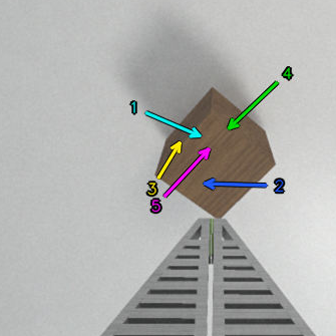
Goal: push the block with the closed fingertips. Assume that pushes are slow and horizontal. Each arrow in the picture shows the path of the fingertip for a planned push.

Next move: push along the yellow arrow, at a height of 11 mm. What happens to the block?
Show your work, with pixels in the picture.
The push goes from [158, 177] to [179, 143].
In the picture, it goes mostly up.
The center of mass is at [215, 150]. Projected to the push's height, it's at [215, 140].
The push's line passes left of the center of mass.
Pushing up, left of the center of mass, turns it clockwise.
Answer: It slides, and turns clockwise by about 10° (seen from above).
